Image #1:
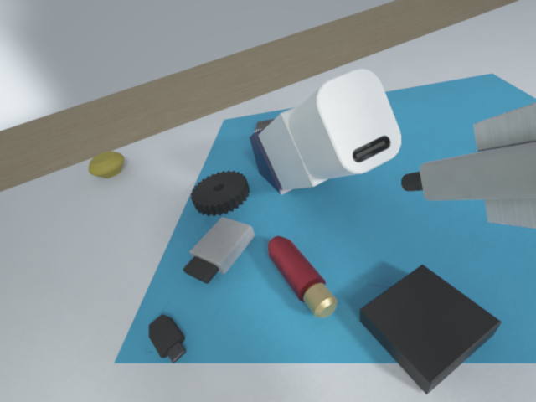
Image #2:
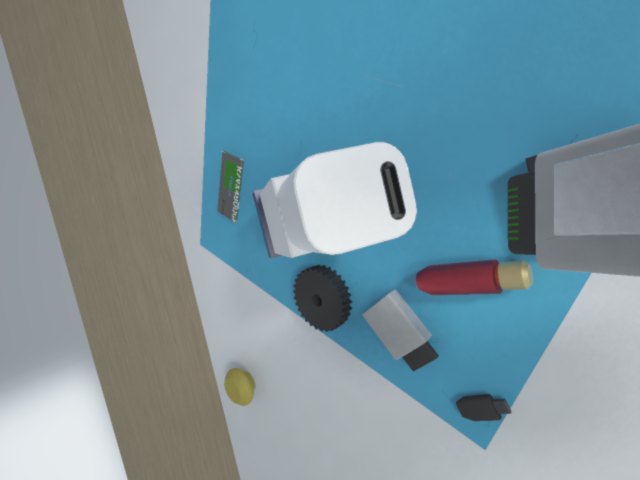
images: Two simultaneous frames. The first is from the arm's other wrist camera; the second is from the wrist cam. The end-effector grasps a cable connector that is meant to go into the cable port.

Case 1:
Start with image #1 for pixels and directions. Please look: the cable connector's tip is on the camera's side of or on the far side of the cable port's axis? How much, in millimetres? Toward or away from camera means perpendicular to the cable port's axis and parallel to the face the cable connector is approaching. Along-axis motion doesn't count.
camera's side, 12.3 mm
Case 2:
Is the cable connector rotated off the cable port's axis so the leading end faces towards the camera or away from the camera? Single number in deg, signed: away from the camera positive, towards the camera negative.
-1
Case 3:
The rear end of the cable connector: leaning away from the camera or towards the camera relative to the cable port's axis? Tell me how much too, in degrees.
away, 1 degree
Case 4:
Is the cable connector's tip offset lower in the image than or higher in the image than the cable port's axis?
lower
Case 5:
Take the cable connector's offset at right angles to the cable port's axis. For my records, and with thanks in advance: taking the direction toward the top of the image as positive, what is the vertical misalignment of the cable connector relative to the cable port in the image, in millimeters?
-15.8 mm
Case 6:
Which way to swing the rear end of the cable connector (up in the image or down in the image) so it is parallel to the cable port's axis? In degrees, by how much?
down, 1 degree
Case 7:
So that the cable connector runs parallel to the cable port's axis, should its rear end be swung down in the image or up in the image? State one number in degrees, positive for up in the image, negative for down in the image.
-1
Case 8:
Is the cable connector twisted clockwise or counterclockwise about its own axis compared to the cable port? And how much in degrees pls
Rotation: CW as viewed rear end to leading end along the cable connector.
clockwise, 14 degrees
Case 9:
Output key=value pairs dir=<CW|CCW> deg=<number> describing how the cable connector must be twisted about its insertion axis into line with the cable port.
dir=CCW deg=14
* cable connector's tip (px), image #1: (427, 178)
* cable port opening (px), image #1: (371, 149)
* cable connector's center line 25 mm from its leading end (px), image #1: (508, 168)
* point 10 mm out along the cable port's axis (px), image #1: (385, 145)
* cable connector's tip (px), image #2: (515, 215)
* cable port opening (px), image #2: (393, 190)
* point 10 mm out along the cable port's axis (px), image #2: (406, 186)
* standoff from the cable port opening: 42.9 mm
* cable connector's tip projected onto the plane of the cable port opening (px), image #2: (428, 222)
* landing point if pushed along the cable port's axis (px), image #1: (355, 185)
